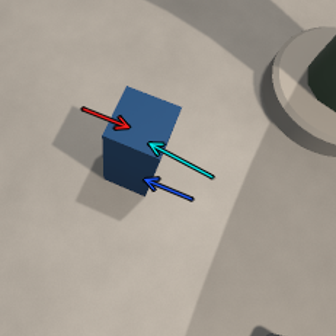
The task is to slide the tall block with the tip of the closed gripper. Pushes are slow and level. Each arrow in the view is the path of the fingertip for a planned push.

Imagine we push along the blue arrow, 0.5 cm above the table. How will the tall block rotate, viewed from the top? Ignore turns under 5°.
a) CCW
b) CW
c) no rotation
b
